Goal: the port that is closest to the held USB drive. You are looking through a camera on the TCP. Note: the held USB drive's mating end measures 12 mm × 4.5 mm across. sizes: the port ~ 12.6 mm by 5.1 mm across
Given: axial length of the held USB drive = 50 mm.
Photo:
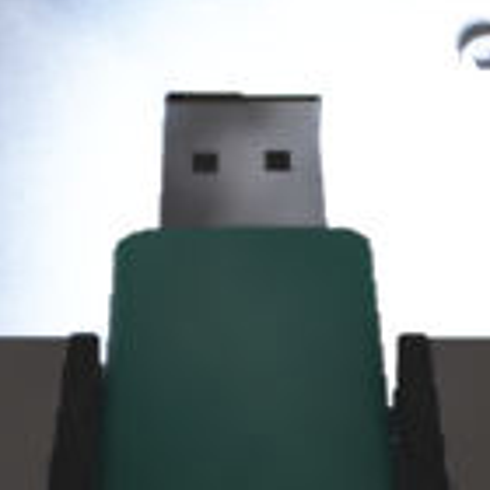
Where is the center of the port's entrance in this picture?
[242, 117]
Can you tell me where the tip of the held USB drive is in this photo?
[240, 120]
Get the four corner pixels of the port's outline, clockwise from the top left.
[163, 90], [322, 91], [321, 143], [164, 142]
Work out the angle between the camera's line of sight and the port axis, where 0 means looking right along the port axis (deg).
41 deg
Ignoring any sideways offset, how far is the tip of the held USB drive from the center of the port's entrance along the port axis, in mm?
2.4 mm
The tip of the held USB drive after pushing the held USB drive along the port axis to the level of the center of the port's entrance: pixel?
[240, 98]
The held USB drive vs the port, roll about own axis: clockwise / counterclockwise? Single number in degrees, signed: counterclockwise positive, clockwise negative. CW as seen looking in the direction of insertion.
0
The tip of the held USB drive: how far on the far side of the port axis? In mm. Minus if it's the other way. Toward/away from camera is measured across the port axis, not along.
-1.9
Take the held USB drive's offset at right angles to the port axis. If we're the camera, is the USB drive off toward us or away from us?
toward us
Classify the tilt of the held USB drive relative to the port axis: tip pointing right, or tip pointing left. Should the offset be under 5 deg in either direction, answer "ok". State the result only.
ok
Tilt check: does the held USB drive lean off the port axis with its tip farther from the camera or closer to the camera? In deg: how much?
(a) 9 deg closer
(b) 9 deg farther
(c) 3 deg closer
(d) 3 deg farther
a
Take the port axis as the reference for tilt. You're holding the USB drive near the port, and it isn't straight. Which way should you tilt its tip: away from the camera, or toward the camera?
away
